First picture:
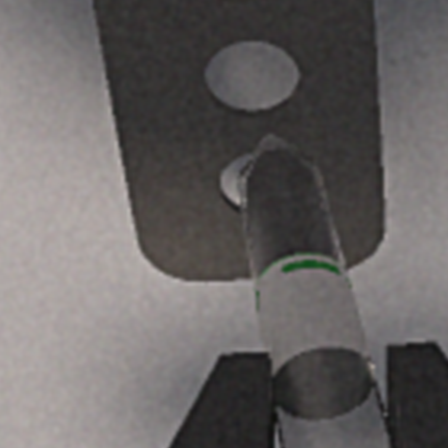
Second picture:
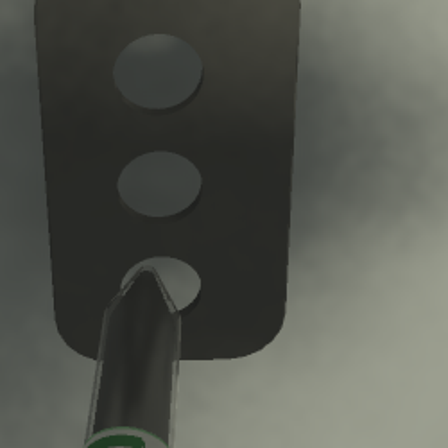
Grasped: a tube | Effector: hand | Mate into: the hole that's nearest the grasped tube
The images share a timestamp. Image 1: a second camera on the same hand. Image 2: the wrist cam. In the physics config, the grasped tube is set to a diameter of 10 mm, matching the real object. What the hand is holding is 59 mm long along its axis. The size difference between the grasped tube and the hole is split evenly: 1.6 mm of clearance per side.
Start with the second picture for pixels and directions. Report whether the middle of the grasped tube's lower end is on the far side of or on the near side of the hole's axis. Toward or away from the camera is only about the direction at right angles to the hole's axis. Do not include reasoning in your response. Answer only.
far side
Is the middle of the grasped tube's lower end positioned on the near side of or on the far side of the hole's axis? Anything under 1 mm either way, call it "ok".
far side
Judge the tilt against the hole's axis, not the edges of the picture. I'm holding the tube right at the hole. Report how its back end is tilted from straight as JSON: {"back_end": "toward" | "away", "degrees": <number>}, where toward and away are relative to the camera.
{"back_end": "away", "degrees": 4}
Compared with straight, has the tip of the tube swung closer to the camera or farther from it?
closer
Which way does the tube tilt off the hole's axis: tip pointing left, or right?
right
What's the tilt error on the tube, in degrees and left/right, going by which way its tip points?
7° right
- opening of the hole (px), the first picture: (252, 80)
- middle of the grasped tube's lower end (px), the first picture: (270, 143)
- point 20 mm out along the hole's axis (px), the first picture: (251, 169)
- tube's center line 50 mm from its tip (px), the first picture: (332, 425)
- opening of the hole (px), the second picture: (159, 188)
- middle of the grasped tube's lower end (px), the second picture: (147, 272)
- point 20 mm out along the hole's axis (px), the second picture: (167, 271)
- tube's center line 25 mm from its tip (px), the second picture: (131, 424)
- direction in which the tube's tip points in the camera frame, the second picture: [0.11, -0.45, 0.89]
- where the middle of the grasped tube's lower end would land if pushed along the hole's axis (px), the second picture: (143, 200)
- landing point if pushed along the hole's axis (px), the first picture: (269, 67)
